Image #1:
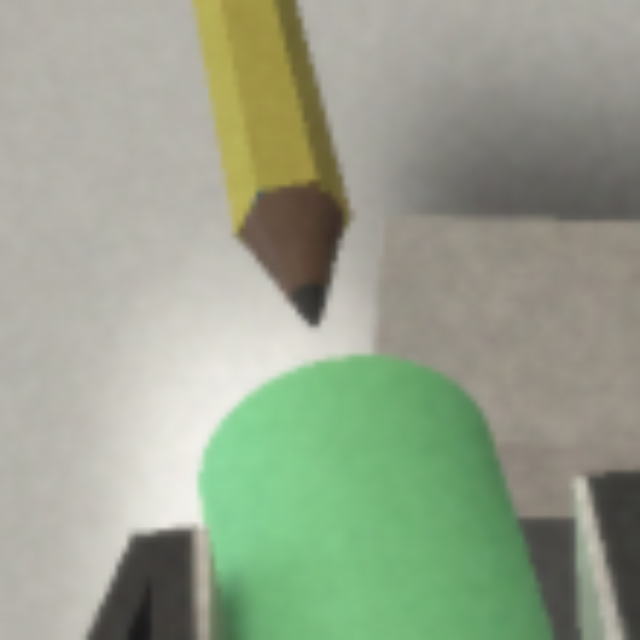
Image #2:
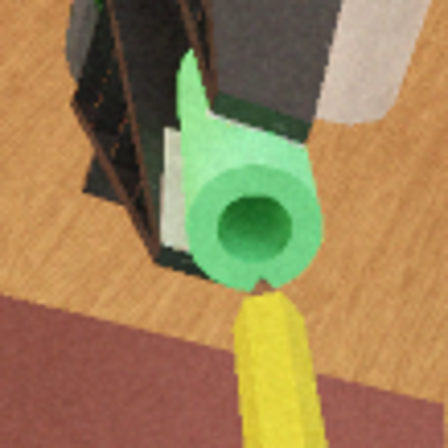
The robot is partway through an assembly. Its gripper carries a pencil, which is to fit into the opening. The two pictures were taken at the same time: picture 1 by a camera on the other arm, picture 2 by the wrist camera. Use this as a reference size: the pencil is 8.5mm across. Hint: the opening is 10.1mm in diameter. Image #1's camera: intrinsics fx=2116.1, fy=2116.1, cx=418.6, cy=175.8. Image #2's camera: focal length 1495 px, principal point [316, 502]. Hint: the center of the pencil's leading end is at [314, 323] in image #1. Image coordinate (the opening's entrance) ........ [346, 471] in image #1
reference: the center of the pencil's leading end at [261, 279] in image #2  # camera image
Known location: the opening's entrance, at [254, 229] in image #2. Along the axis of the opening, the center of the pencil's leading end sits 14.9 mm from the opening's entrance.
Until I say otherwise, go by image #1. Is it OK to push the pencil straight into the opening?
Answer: Yes. It's lined up and straight, so push it straight in.
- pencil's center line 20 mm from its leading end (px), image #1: [278, 158]
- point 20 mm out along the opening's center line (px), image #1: [304, 277]
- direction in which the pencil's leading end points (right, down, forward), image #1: [0.17, 0.56, -0.81]
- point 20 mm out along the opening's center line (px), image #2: [264, 298]
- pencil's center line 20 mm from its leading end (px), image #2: [273, 359]
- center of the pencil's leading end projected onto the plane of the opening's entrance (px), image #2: [254, 229]
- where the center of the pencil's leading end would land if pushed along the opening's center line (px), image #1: [346, 471]
